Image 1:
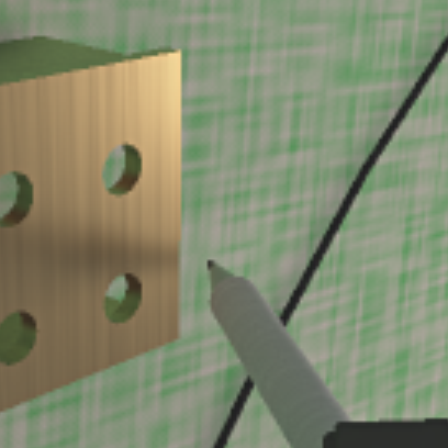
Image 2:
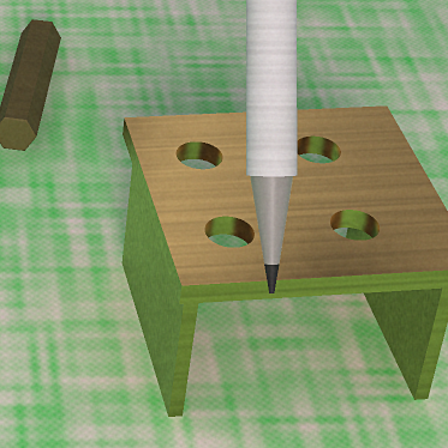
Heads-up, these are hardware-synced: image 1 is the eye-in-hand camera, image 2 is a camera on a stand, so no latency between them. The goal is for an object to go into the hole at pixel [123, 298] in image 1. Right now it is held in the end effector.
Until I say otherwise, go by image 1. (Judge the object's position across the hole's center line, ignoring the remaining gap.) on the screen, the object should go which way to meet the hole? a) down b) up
a
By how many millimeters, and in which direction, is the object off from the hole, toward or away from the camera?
17.6 mm away from the camera
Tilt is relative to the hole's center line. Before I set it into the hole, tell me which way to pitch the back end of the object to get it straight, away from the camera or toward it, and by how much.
Away from the camera by 31°
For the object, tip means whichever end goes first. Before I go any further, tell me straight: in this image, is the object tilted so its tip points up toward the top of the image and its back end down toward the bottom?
Yes
